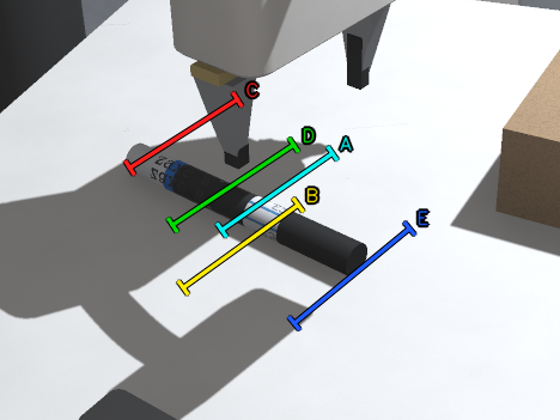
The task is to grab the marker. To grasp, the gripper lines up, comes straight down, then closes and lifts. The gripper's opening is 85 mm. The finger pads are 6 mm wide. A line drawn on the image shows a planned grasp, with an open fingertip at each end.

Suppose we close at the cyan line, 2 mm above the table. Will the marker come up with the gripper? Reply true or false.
true
